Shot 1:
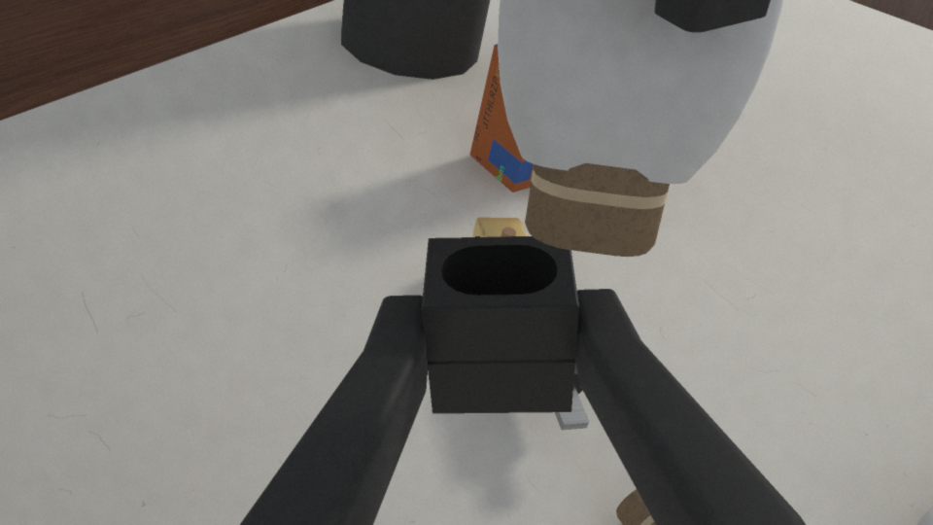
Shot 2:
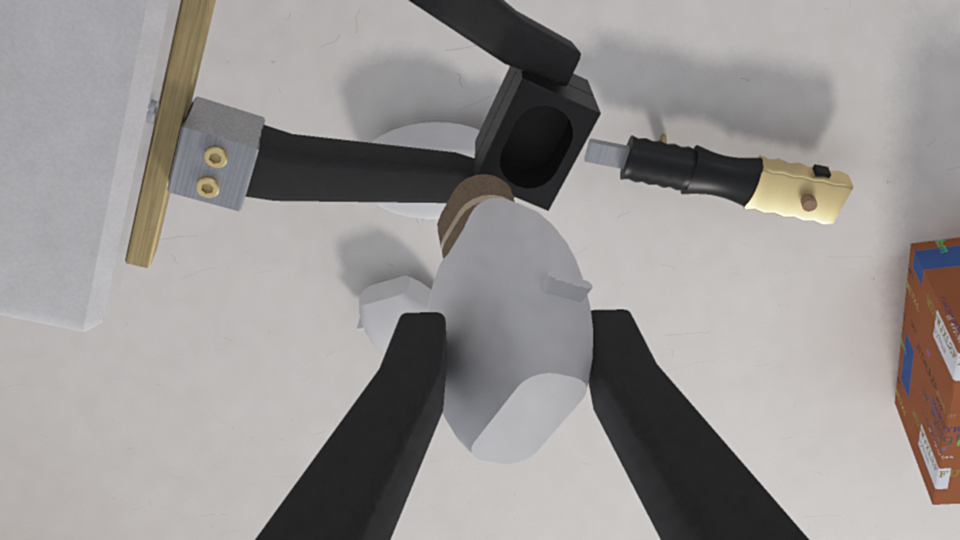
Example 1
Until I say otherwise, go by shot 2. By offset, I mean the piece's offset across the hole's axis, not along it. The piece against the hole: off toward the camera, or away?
away
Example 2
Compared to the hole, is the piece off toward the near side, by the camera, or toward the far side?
Toward the far side, 8.3 mm.
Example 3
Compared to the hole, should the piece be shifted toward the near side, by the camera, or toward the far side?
Toward the near side, 8.3 mm.
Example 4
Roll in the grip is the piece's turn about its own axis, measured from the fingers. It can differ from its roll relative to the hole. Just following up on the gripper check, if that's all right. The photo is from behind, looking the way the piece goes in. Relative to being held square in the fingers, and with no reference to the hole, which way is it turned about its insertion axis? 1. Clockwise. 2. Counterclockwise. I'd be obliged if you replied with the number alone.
1
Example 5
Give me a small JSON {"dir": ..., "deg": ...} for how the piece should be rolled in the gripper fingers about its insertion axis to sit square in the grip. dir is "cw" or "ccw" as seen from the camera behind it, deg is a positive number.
{"dir": "ccw", "deg": 29.0}
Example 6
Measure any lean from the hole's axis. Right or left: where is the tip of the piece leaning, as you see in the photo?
left
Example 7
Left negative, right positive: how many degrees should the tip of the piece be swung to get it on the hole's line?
9.0°
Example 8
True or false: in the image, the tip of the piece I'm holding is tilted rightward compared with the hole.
False
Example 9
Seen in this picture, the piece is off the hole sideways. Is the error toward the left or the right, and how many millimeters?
Toward the left, 15.0 mm
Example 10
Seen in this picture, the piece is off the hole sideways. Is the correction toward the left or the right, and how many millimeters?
Toward the right, 15.0 mm
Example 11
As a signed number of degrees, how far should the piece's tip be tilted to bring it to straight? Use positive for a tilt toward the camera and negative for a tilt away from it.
-14.9°
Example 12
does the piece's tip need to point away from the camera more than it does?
yes
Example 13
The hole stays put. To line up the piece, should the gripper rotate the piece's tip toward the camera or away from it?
Rotate the tip 14.9° away from the camera.
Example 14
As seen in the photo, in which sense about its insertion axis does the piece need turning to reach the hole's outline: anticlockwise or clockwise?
anticlockwise
